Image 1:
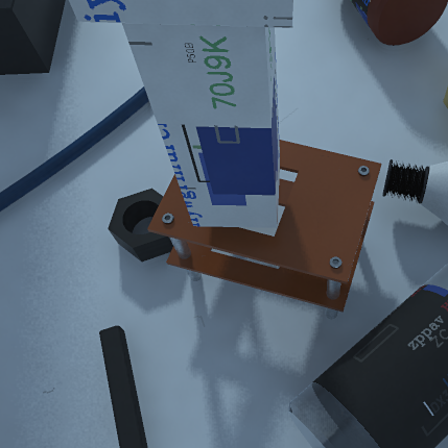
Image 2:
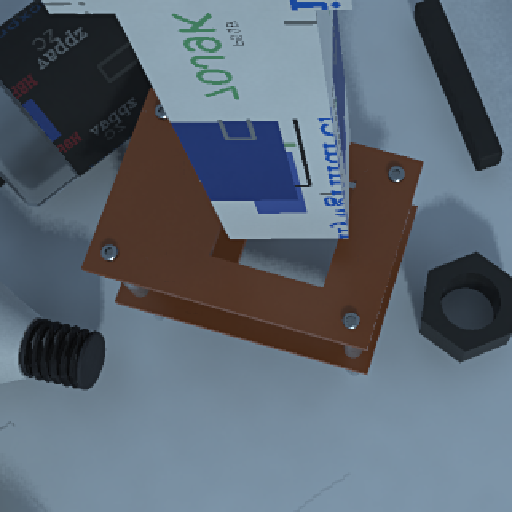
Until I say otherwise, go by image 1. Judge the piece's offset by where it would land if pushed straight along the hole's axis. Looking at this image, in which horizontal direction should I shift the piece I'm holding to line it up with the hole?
To the right.
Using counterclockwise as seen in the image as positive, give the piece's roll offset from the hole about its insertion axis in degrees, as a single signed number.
16
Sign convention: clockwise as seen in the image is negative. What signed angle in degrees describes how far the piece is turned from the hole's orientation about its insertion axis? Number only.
16
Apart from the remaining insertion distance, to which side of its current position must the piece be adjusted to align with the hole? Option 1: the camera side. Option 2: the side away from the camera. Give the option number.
2
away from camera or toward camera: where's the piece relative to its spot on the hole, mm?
toward camera, 4.2 mm
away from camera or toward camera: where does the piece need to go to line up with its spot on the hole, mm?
away from camera, 4.2 mm
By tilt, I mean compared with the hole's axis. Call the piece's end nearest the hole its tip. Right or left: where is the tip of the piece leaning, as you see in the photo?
left
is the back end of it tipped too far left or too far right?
right
